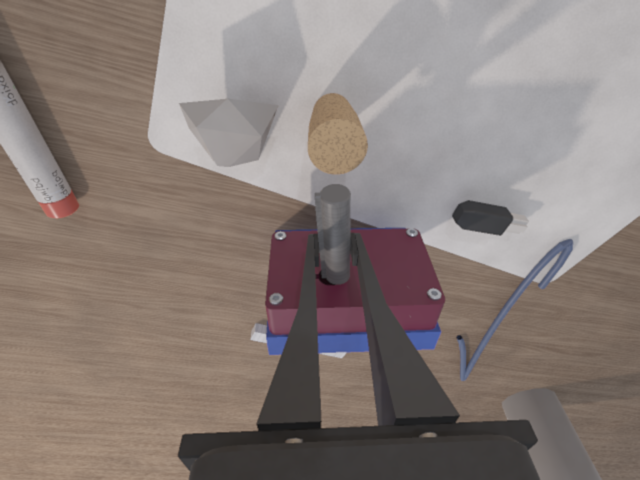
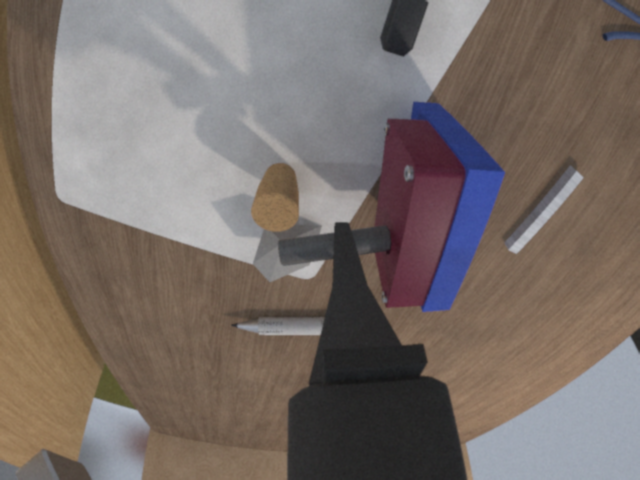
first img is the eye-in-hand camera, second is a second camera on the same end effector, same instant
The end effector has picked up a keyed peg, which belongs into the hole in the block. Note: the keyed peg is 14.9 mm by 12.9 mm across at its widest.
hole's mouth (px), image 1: (330, 276)
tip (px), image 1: (337, 275)
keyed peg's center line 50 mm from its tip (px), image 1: (335, 205)
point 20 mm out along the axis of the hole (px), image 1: (331, 248)
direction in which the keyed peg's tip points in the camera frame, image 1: [0.06, 0.66, 0.75]
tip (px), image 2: (387, 237)
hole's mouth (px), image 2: (388, 242)
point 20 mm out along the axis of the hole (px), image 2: (351, 243)
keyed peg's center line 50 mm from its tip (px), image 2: (293, 250)
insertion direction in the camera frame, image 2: [1.00, -0.02, 0.04]
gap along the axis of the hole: 1 mm
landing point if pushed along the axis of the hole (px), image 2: (389, 237)
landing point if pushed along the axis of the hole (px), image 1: (337, 276)

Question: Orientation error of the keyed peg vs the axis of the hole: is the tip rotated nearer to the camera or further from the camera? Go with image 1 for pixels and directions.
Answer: further

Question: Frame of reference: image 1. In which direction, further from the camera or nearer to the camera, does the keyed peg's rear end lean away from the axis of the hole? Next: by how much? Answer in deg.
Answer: nearer, 6.7 degrees

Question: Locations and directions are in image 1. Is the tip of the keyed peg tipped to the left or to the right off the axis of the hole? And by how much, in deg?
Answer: right, 3.0 degrees

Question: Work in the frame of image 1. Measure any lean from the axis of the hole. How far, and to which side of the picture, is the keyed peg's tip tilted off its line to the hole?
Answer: 3.0° to the right
